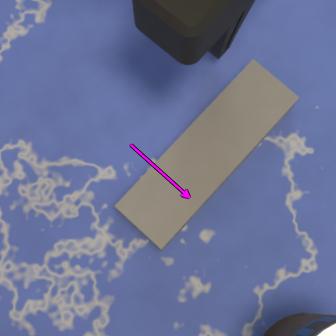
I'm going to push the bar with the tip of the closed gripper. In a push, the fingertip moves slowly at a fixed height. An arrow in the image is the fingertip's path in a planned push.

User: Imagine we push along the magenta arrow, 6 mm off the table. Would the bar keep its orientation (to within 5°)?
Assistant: No.
